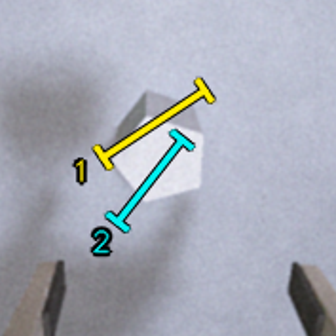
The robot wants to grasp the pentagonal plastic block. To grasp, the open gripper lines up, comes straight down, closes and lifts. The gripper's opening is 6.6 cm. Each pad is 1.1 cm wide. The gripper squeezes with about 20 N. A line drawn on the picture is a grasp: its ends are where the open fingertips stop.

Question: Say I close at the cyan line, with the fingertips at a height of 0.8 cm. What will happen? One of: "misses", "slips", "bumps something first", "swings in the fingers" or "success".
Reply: bumps something first
